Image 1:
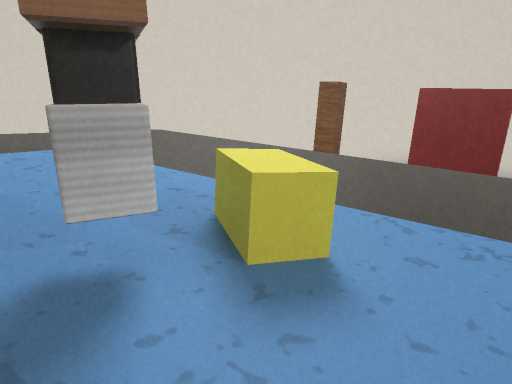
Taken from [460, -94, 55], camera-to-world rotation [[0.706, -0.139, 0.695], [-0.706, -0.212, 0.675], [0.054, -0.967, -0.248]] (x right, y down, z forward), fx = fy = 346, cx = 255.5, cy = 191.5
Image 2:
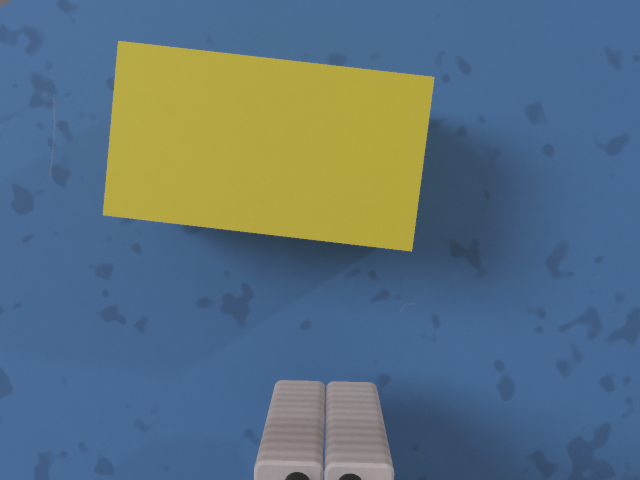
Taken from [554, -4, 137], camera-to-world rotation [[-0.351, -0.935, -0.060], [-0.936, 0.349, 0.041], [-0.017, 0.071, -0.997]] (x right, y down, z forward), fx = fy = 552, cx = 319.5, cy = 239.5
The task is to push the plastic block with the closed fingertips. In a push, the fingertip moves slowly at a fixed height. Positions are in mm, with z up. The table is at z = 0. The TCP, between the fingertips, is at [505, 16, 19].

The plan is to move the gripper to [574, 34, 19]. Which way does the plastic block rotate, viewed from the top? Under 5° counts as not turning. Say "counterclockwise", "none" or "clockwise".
clockwise
